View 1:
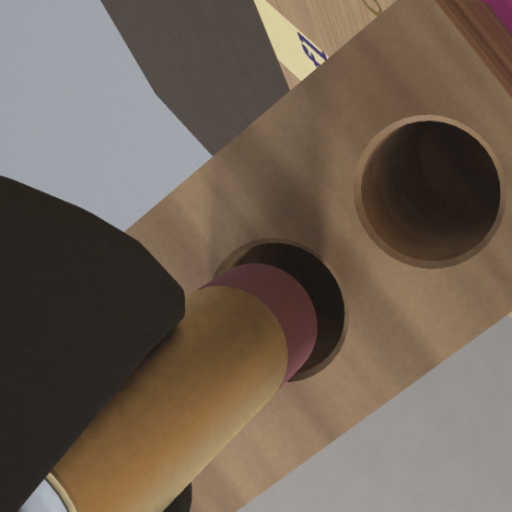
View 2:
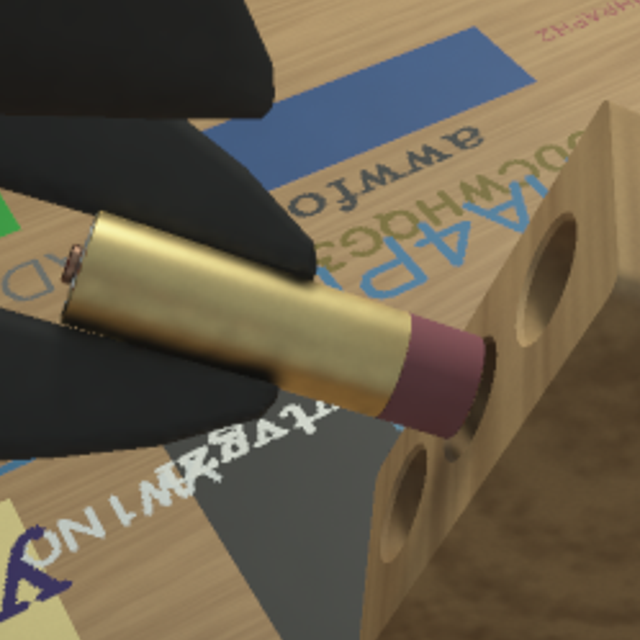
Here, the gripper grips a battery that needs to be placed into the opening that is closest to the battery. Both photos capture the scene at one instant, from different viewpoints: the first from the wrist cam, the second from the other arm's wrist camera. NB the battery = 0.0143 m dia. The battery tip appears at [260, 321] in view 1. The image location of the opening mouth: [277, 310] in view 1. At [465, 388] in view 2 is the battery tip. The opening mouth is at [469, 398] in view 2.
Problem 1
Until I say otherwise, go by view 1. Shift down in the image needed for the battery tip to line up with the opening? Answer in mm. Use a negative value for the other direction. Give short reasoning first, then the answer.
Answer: Tip at [260, 321], opening at [277, 310]
Gap along the axis ≈ 1.4 mm
Pushed straight in, it lands at [264, 317]
Its miss has a component of 7.8 px down in the image
Scale that way ≈ 8.12 px/mm
Offset = 7.8 / 8.12 = 1.0 mm
Final answer: -1.0

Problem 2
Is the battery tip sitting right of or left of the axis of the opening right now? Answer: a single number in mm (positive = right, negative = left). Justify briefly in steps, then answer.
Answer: Tip at [260, 321], opening at [277, 310]
Gap along the axis ≈ 1.4 mm
Pushed straight in, it lands at [264, 317]
Its miss has a component of 12.6 px left
Scale that way ≈ 7.97 px/mm
Offset = 12.6 / 7.97 = 1.6 mm
Final answer: -1.6

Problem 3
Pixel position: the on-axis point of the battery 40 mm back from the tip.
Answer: [72, 473]

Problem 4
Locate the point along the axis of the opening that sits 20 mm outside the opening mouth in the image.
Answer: [206, 368]

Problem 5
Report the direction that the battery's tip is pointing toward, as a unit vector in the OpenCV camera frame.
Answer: [0.19, -0.13, 0.97]

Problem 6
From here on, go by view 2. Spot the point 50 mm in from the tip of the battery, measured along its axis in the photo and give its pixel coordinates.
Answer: [77, 265]

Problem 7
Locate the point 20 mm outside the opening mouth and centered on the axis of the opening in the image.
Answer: [325, 353]

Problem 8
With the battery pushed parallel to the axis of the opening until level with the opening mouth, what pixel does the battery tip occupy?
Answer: [475, 391]
